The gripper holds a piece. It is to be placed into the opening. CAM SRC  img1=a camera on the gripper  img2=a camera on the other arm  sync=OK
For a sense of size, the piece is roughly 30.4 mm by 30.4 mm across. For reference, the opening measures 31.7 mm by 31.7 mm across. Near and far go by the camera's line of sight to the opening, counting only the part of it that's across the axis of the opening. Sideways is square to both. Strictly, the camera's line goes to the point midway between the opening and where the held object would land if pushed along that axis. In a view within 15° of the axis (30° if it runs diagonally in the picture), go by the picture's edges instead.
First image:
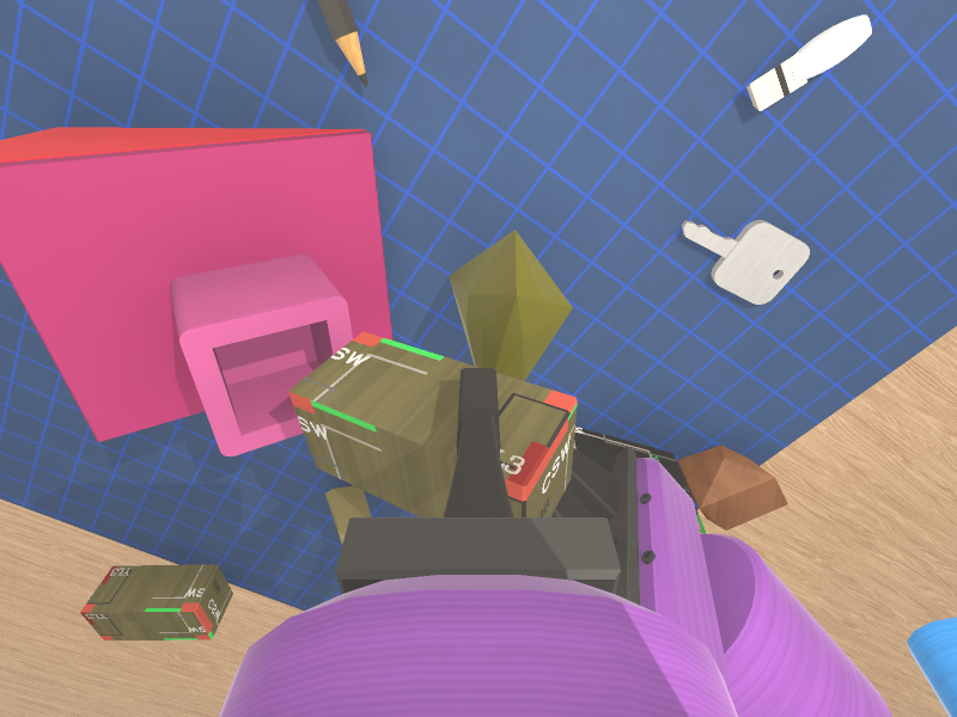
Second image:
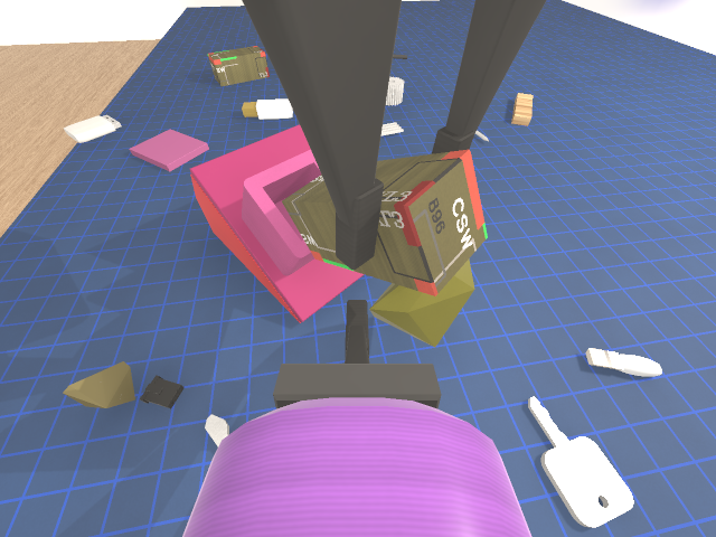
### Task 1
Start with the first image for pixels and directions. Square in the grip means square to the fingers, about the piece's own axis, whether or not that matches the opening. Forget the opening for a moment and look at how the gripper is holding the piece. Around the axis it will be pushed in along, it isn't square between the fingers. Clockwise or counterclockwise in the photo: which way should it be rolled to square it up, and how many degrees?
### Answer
clockwise, 7 degrees
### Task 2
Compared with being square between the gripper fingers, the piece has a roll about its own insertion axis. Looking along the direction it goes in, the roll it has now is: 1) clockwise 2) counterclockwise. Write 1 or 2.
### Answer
2
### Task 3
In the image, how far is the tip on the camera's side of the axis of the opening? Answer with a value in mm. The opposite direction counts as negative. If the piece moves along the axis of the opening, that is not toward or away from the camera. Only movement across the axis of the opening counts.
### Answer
-6.4
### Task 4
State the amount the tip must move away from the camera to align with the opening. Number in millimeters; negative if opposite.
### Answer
-6.4
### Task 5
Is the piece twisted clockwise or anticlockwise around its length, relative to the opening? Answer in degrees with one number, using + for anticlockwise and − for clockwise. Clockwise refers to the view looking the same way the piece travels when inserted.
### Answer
5
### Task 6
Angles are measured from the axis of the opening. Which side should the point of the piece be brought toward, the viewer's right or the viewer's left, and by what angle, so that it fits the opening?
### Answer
The viewer's right, 29°
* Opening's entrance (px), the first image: (283, 378)
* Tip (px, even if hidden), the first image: (338, 398)
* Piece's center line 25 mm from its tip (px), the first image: (405, 424)
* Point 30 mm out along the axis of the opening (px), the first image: (309, 435)
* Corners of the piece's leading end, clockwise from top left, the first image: (288, 390), (360, 334), (377, 404), (316, 463)
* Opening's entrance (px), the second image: (308, 200)
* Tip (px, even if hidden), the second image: (323, 213)
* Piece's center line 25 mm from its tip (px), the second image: (357, 216)
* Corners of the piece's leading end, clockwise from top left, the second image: (282, 201), (332, 168), (356, 222), (314, 256)
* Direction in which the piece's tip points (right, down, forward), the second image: [-0.63, -0.19, 0.76]
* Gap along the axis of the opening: 12.8 mm
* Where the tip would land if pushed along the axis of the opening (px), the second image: (316, 223)
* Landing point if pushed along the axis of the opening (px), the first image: (326, 377)
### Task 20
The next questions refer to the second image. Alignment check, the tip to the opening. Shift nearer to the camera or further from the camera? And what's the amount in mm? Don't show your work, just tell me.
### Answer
9.0 mm further
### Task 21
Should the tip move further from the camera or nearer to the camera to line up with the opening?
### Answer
Further
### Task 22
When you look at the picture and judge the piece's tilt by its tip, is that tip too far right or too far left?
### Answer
The tip is too far left.
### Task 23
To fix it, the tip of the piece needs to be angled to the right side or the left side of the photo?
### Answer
It needs to be angled to the right side.
